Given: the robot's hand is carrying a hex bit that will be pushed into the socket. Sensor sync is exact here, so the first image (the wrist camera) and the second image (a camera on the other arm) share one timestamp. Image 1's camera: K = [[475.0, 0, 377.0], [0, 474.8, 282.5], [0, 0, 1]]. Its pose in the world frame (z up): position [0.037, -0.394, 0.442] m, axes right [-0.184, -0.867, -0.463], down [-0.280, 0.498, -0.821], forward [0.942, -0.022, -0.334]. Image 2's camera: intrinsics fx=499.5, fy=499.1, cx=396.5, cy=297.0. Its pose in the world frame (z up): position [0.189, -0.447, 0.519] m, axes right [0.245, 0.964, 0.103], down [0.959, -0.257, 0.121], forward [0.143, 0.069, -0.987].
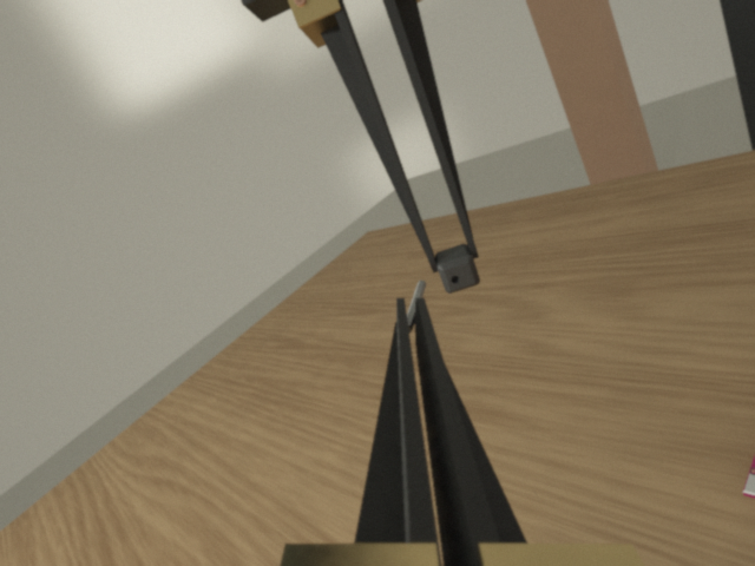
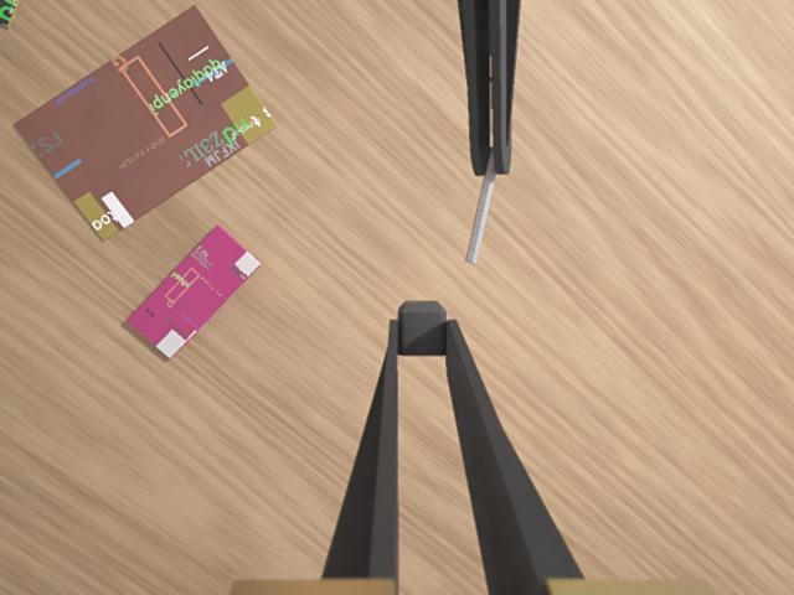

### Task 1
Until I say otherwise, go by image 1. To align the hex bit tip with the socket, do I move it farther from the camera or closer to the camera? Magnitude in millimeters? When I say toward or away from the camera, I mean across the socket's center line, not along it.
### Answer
Farther, 7.4 mm

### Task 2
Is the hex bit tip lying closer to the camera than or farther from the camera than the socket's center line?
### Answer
Closer

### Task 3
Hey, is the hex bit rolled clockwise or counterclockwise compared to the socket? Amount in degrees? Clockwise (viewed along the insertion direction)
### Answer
Can't tell exactly from this view: somewhere between 33 deg clockwise and 4 deg counterclockwise. I'd look again from closer, or from another side.

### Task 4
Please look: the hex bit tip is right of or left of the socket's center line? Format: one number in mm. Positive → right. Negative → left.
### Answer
-13.1

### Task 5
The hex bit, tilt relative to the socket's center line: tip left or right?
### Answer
Right
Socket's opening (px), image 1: x=455, y=279
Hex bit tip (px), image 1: x=422, y=283
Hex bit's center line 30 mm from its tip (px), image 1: x=409, y=323
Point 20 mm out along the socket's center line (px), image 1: x=461, y=301
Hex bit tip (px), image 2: x=470, y=262
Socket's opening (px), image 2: x=428, y=302
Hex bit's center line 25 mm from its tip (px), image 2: x=488, y=179
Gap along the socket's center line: 12.9 mm
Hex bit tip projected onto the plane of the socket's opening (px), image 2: x=469, y=305
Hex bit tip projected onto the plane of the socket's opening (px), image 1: x=420, y=270
